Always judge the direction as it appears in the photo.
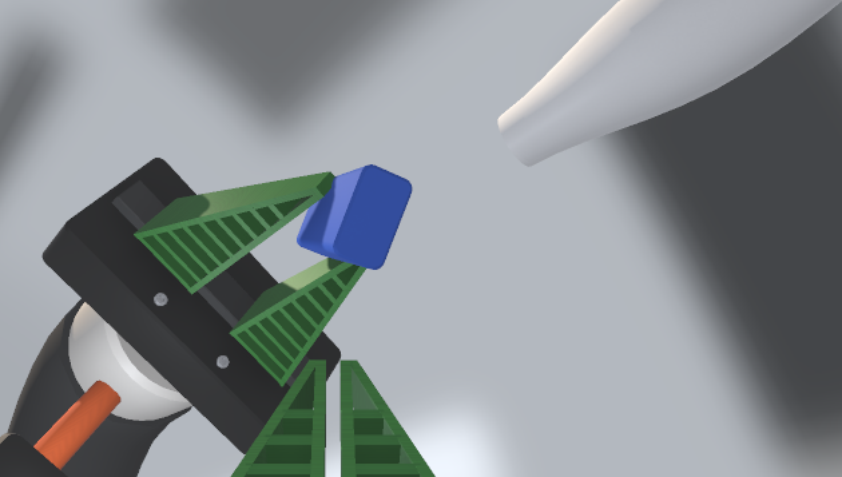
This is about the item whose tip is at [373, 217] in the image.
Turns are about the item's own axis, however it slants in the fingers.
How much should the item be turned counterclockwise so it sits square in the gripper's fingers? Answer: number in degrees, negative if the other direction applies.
-26
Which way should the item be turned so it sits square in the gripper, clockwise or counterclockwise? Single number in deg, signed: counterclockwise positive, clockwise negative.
-26
